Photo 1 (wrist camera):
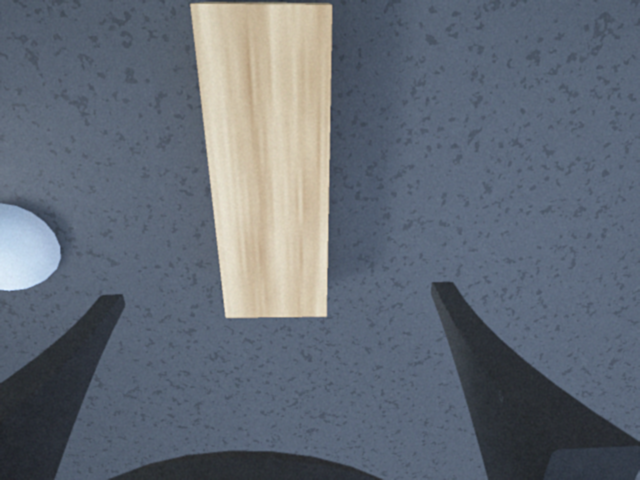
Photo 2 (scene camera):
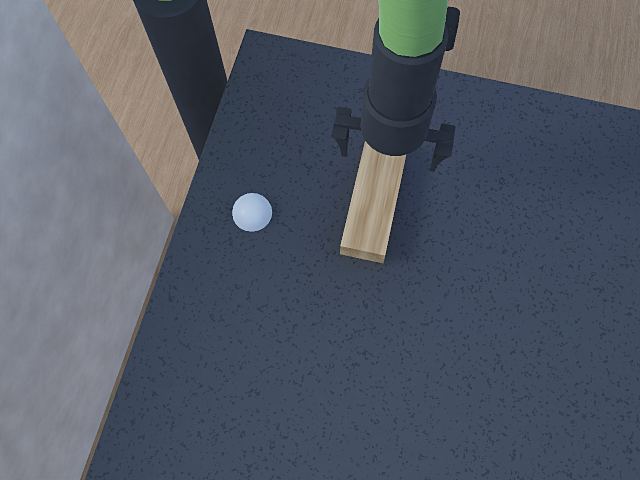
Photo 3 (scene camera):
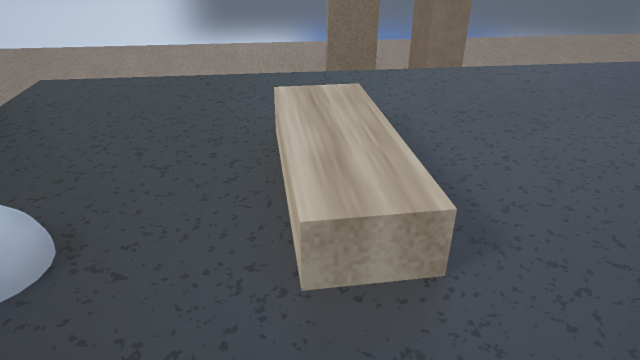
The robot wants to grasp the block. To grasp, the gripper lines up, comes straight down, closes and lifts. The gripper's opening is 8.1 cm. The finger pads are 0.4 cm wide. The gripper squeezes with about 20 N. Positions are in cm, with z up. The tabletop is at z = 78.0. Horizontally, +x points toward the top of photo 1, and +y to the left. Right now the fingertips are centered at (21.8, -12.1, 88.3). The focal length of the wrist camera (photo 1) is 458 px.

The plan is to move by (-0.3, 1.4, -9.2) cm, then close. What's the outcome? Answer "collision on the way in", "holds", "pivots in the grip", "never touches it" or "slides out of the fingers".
holds

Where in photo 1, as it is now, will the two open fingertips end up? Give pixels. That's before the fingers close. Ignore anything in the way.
(165, 181) and (347, 175)

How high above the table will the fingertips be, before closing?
1.1 cm

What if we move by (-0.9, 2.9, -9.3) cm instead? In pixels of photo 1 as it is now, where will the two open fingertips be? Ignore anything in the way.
(135, 195) and (315, 188)

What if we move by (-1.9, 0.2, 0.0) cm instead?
(129, 354) and (414, 342)

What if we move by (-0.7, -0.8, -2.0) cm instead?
(178, 280) and (439, 270)

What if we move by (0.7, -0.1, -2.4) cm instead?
(148, 233) and (416, 223)

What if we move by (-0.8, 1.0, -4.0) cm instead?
(140, 250) and (373, 242)

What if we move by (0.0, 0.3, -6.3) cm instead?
(172, 202) and (384, 195)

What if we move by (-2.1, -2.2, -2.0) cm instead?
(226, 315) and (474, 305)

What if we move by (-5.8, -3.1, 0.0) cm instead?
(256, 442) and (504, 432)
